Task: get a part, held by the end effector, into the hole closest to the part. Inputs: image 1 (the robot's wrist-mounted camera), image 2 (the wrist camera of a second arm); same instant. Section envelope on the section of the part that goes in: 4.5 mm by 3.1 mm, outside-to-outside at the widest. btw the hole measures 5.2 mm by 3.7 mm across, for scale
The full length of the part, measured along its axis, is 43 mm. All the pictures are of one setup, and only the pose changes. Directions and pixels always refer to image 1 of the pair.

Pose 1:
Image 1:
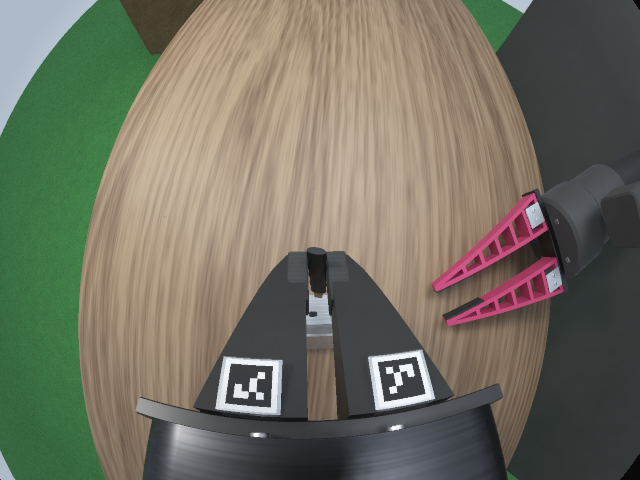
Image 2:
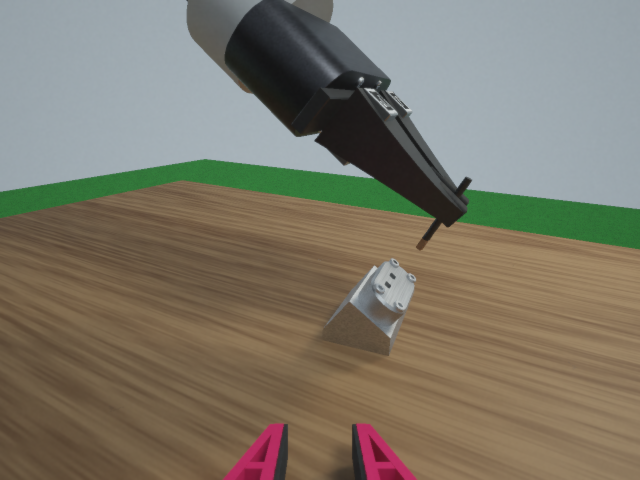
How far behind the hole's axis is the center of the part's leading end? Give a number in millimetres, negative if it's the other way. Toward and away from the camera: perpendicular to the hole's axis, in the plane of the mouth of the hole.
-0.5
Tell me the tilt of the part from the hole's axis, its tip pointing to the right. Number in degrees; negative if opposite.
+3
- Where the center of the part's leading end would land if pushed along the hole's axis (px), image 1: (317, 314)

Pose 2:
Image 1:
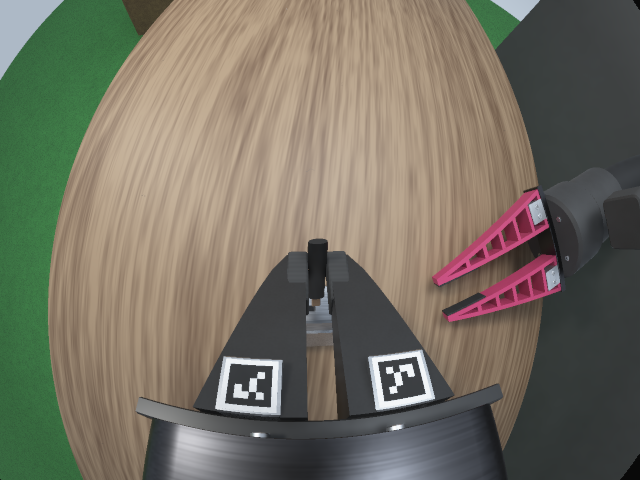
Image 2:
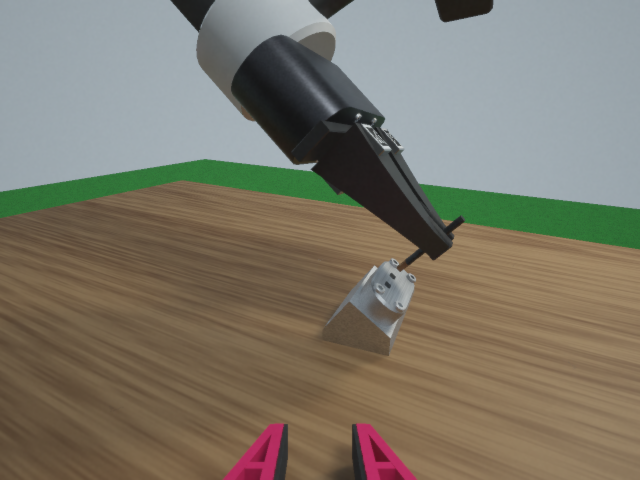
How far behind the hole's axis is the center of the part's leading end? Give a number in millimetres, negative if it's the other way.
0.0
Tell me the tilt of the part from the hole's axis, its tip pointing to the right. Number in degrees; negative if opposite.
+6
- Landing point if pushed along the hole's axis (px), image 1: (314, 309)

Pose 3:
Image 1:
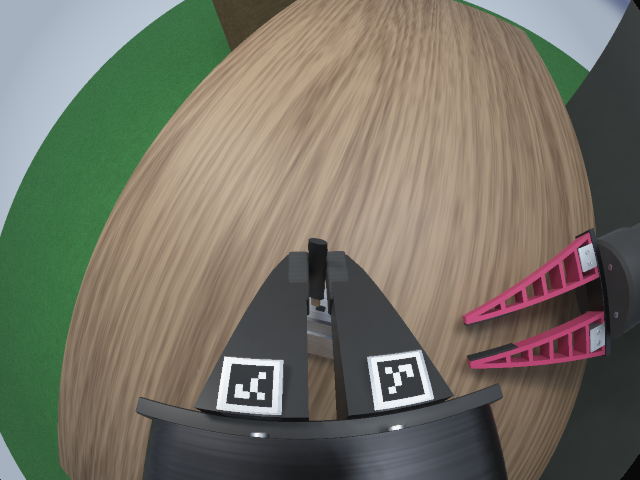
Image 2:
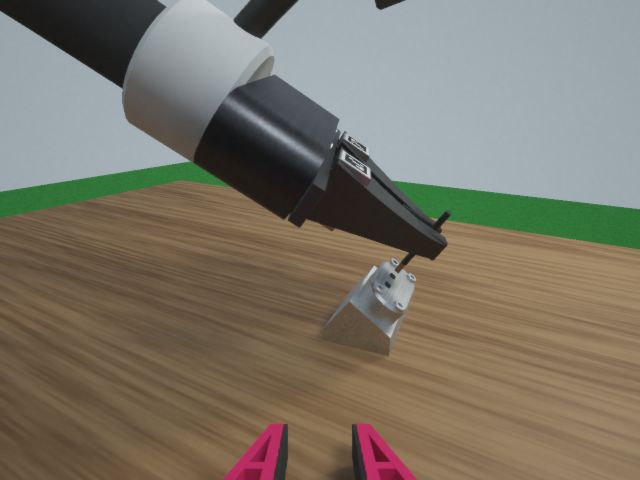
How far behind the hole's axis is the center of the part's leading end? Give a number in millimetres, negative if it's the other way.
+0.4
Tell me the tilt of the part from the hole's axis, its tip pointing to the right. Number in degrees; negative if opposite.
+3
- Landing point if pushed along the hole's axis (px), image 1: (315, 306)

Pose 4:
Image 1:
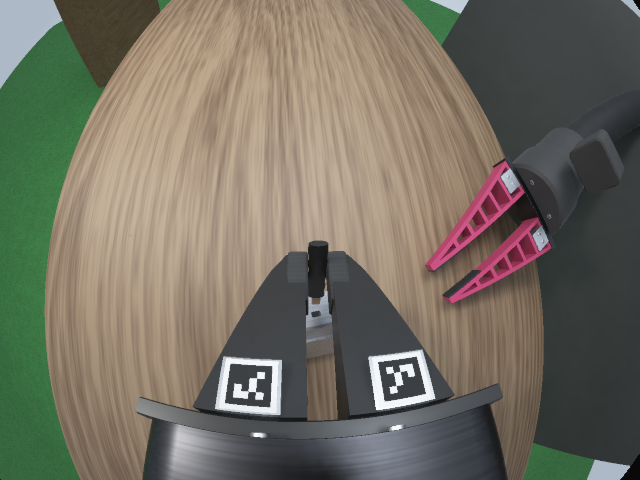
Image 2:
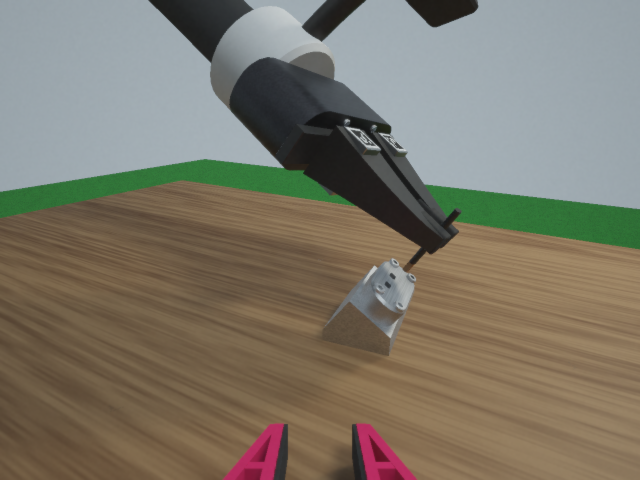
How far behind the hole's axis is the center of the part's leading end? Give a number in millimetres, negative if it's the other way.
+2.6
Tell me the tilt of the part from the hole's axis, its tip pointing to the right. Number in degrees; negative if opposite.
0
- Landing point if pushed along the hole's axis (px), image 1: (315, 310)

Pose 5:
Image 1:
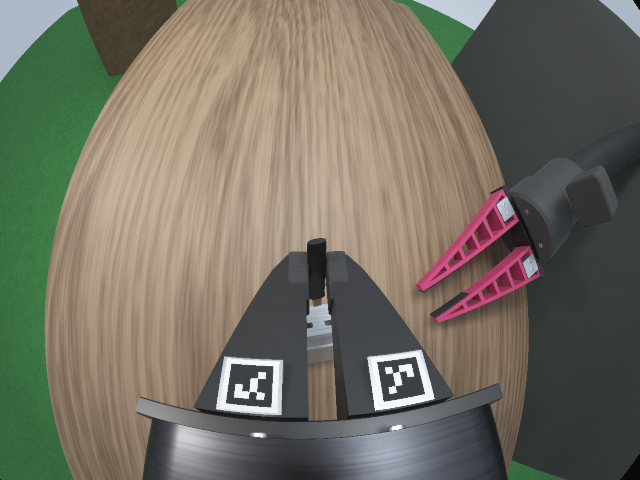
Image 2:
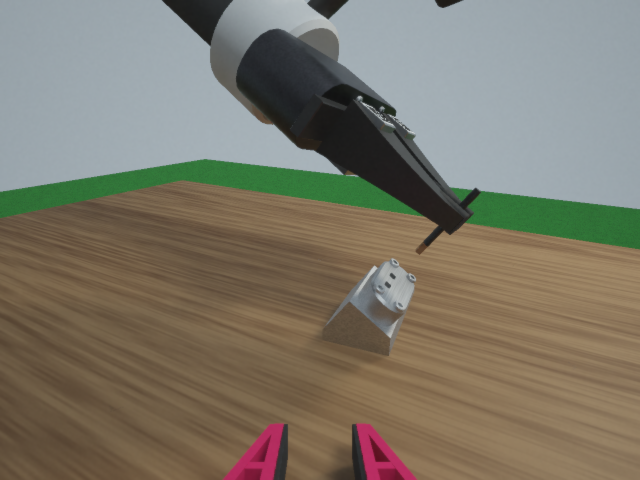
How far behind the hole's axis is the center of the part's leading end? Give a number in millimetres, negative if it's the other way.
+1.1
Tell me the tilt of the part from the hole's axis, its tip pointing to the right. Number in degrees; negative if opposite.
+5
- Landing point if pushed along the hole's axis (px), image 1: (313, 324)
